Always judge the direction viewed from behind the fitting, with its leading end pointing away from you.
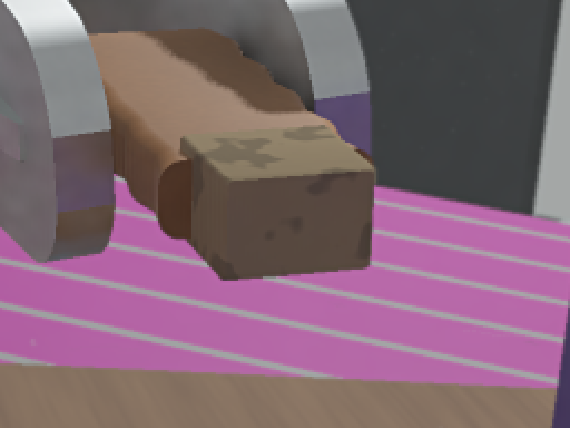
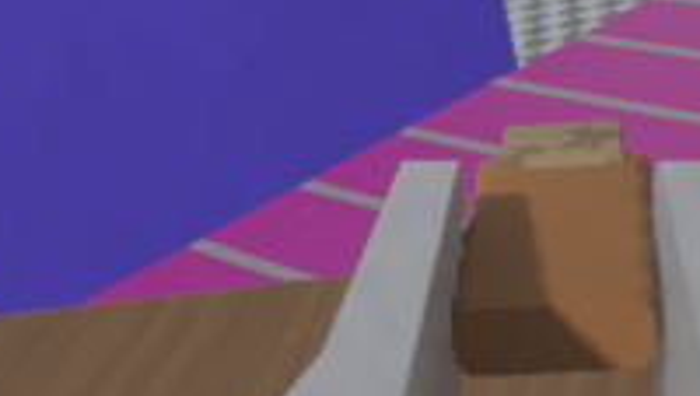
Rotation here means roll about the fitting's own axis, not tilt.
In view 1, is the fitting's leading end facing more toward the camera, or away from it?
Toward
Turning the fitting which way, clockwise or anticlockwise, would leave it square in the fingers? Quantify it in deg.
Clockwise, 4 degrees
